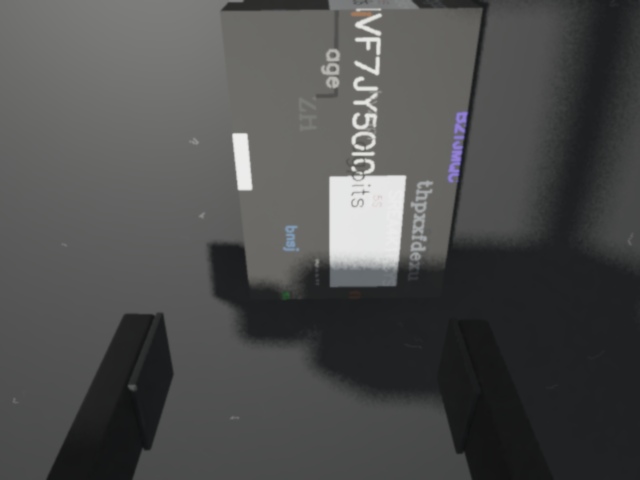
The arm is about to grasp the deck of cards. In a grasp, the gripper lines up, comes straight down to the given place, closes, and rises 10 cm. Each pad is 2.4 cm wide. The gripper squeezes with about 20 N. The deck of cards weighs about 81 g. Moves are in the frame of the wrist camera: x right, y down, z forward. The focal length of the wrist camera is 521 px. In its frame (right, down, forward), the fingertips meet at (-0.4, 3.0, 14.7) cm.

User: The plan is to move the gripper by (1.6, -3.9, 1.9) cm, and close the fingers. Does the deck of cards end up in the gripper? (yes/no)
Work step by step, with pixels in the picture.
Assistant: Open fingertips: (236, 208) and (478, 213)
Their height above the table: 1.0 cm
Way in: clear.
The fingers overlap it by 0.8 cm from their tips.
Width at the pads: 6.4 cm
Once gripped, the pads press on it head-on.
Weight: about 81 g
Center of mass: (346, 164), 1.6 cm horizontally from the middle of where it's gripped
The pads can hold that.
Answer: yes
